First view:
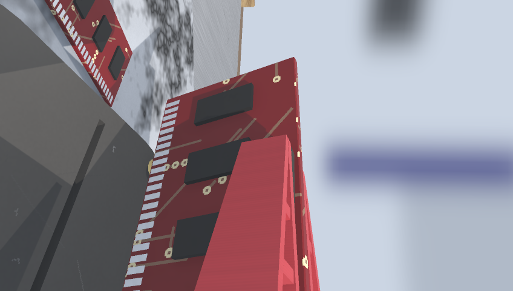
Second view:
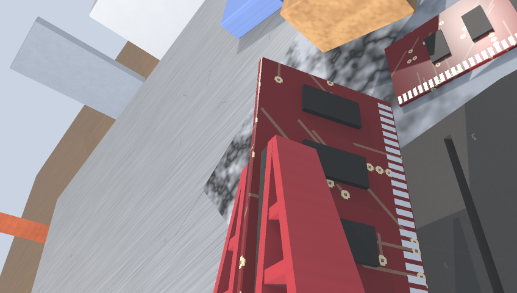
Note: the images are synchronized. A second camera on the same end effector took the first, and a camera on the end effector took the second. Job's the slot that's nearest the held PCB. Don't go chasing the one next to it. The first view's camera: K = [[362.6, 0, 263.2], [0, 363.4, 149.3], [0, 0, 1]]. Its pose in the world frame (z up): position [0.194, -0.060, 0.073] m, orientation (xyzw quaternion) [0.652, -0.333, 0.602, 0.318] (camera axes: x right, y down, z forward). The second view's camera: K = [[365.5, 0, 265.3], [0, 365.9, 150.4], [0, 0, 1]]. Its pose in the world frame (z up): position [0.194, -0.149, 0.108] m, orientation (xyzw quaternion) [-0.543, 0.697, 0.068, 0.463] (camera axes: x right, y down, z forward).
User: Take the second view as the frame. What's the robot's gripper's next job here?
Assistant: Swing the held PCB's tail end 5° toward the camera, pivoting on its leading end. Shift the held PCB 2.0 mm down in the image and 0.8 mm toward the camera. Then slide it straight in.
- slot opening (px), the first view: (60, 226)
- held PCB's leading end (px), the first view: (144, 207)
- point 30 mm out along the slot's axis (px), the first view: (188, 211)
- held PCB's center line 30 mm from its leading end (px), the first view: (289, 175)
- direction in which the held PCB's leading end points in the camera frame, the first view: [-0.91, 0.23, 0.35]
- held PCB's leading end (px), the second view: (410, 215)
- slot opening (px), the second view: (483, 245)
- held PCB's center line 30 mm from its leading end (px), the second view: (261, 175)
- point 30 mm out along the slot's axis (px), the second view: (365, 214)
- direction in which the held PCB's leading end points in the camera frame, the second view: [0.92, 0.26, 0.28]
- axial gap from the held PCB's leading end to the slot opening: 19.5 mm
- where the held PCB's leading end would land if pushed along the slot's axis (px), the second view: (481, 235)
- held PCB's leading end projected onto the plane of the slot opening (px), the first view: (66, 217)
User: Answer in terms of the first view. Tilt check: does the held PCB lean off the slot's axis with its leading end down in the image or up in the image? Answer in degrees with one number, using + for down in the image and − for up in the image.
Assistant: 4
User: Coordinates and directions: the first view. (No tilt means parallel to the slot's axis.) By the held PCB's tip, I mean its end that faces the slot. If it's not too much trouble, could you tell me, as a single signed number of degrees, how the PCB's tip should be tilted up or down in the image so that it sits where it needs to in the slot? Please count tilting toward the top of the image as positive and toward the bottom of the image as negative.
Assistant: +4°
